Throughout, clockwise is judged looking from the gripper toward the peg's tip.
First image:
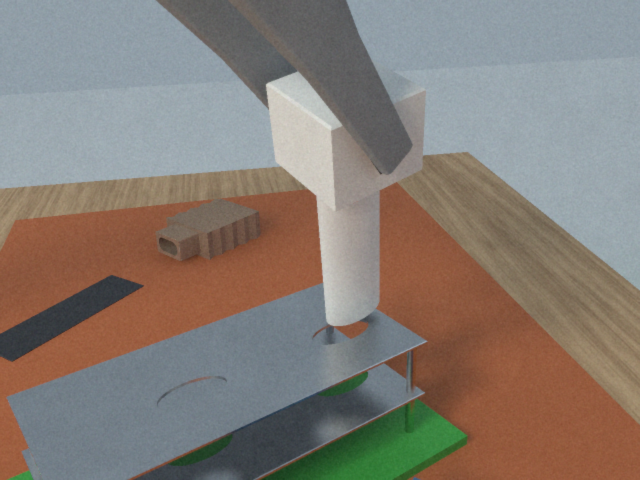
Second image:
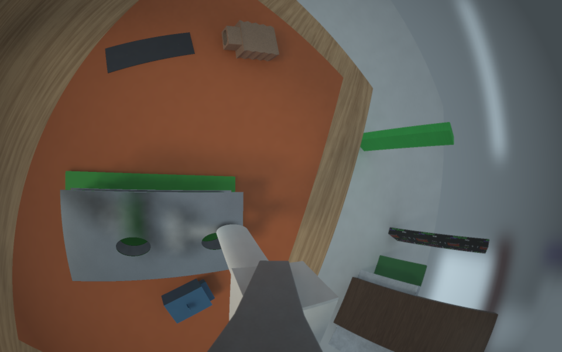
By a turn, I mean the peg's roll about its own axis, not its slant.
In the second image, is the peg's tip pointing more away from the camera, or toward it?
Away

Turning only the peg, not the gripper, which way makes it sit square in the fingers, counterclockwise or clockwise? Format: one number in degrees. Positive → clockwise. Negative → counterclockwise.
-4

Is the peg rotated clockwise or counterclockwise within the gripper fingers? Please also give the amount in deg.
Clockwise, 4°
